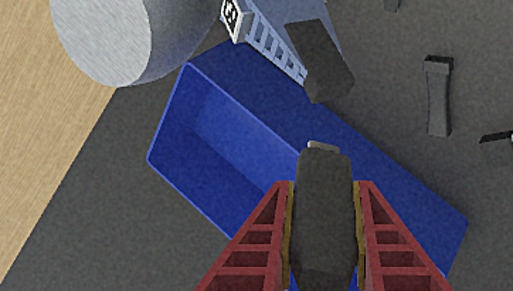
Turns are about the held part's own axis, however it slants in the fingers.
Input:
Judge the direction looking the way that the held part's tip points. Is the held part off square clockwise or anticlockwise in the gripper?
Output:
Clockwise
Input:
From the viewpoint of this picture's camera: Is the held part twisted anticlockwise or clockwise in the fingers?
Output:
Clockwise
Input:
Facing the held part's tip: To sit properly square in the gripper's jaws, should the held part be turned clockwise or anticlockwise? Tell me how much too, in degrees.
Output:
15 degrees clockwise
